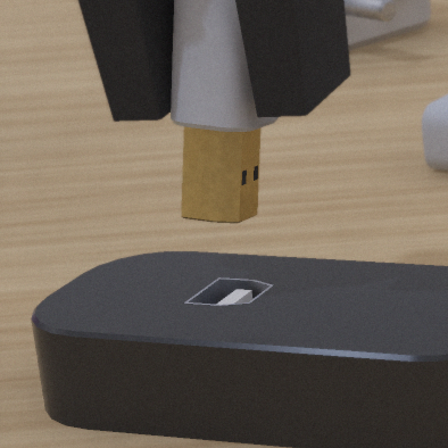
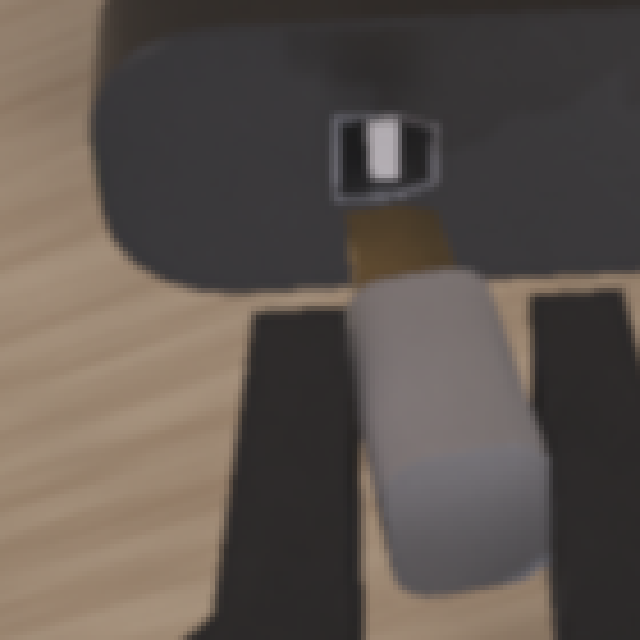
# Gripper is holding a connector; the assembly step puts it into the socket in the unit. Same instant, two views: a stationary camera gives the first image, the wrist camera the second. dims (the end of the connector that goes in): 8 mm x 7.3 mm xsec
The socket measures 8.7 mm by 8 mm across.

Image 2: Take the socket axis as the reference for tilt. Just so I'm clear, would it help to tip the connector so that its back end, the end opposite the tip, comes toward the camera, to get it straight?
No

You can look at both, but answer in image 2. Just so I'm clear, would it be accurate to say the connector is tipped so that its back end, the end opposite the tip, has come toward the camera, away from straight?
Yes

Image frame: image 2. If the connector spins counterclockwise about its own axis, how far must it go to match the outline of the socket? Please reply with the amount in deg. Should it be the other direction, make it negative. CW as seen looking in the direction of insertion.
-3

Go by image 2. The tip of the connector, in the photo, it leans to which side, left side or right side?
left
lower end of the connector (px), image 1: [221, 216]
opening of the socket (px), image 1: [231, 292]
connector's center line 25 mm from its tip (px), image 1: [228, 18]
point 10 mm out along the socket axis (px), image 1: [222, 218]
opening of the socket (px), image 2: [385, 156]
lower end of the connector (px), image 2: [394, 244]
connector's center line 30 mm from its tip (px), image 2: [466, 509]
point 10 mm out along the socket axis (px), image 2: [394, 241]
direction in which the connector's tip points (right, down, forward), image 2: [-0.15, -0.54, 0.83]
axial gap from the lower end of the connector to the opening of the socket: 1.03 cm
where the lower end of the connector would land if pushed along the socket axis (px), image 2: [385, 157]
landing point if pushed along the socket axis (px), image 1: [231, 292]

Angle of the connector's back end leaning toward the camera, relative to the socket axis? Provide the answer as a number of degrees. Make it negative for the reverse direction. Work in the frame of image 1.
-5
